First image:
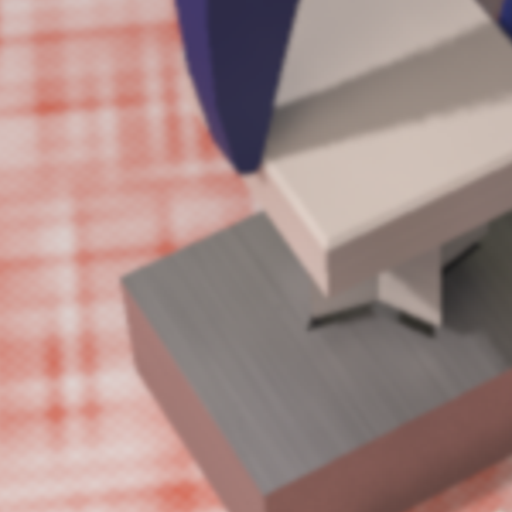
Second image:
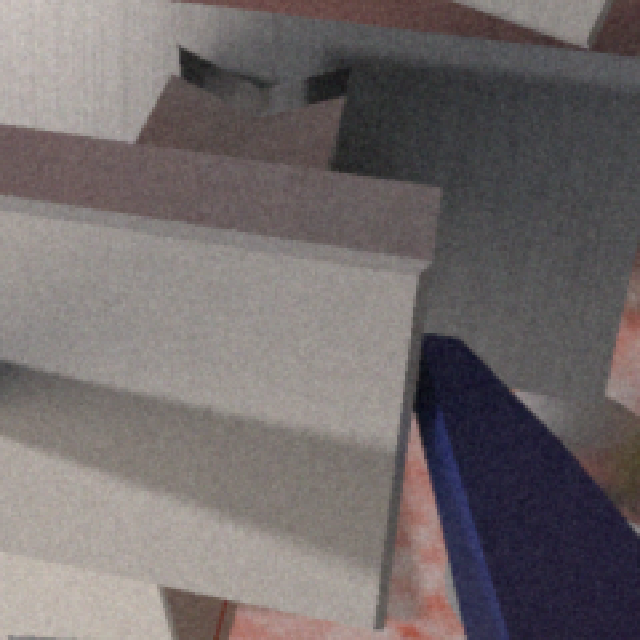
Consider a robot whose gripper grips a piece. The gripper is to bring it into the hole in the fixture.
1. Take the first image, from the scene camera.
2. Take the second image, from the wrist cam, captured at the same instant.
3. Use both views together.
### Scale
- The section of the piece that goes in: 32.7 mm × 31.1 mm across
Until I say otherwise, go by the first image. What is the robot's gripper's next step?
Shift the piece 0.8 mm left and 0.9 mm farther from the camera. Then slide it straight in.

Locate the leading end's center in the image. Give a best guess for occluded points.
(384, 256)

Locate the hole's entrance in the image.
(379, 264)

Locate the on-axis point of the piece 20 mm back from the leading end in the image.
(382, 179)

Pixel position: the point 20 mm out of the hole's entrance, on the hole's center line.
(377, 188)

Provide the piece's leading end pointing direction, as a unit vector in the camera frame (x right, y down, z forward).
[-0.02, 0.60, 0.80]

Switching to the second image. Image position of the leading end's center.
(254, 181)

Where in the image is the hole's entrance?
(257, 158)

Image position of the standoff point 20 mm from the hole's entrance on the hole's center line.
(223, 252)

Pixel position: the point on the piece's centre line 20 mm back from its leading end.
(218, 279)

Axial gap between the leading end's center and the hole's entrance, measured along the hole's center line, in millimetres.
3.4 mm

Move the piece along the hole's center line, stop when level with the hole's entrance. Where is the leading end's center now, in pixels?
(259, 167)

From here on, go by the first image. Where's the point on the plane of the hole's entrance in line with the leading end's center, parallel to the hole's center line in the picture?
(384, 268)
